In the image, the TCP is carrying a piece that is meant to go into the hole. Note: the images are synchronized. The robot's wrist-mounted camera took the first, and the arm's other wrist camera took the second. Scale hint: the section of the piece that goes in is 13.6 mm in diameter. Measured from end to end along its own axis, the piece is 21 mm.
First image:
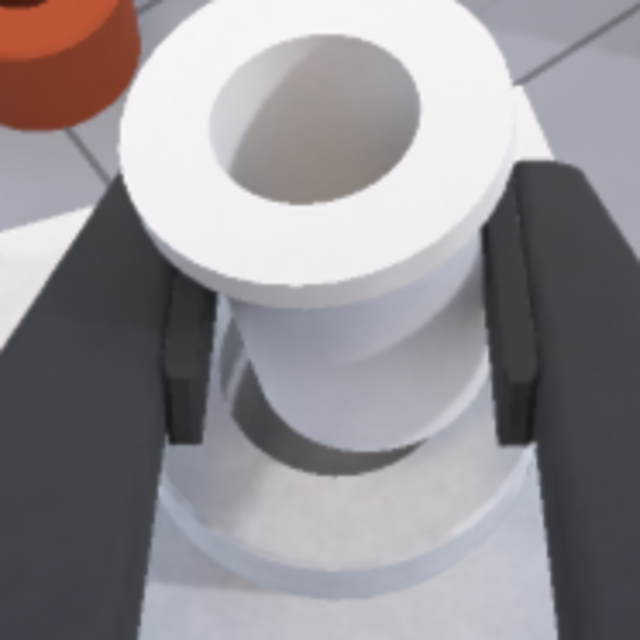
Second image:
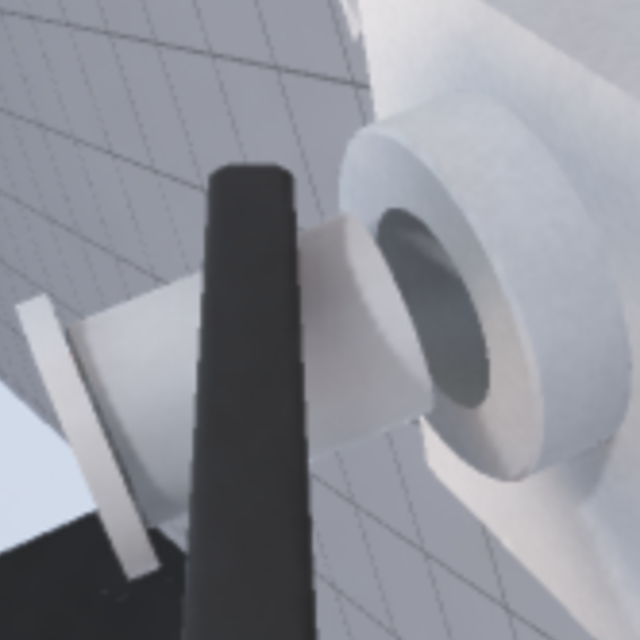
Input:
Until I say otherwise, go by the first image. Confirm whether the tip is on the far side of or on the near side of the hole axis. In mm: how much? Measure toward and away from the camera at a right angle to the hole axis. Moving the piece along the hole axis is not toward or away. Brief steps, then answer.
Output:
The first image: tip at (373, 343), hole at (338, 363)
The second image: tip at (388, 311), hole at (431, 308)
Let g be the gap along the axis, d the offset away from the first image's camera, and s the offset to the right in the first image
s ≈ 2.0 mm
In the first image it looks 1.1 mm out along the axis: 0.38 g + 0.92 d - 0.02 s = 1.1
In the second image it looks 2.5 mm out along the axis: 0.93 g + 0.19 d - 0.3 s = 2.5
Solving: g = 3.4 mm, d = -0.2 mm
So: 0.2 mm to the near side
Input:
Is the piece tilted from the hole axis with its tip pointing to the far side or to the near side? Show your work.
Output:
If it were straight, the piece would be seen about 23° from end-on
It's seen about 31° from end-on
Its back end leans 31 - 23 = 8° to the far side, so its tip points to the near side
So: Near side
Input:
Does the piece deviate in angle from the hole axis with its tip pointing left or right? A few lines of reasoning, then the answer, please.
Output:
Tip at (373, 343)
20 mm back along its center line: (318, 132)
If it were straight, that would be at (380, 174)
The difference has a component of 62.7 px left
At about 21.65 px/mm, that's 62.7 / 21.65 = 2.9 mm
Its back end leans asin(2.9 / 20) = 8° that way, so its tip points right
So: Right
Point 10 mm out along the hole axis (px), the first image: (337, 292)
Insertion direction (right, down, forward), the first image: [-0.01, 0.43, 0.90]
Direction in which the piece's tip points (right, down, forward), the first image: [0.13, 0.53, 0.84]
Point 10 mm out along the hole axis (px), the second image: (293, 369)
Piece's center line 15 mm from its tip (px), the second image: (166, 403)
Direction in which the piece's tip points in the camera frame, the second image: [0.92, -0.38, 0.07]
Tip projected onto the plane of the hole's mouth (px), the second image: (434, 291)
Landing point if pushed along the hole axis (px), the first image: (372, 366)
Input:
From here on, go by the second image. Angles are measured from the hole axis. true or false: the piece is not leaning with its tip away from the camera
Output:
true
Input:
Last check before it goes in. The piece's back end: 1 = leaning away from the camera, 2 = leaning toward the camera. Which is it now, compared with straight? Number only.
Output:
1
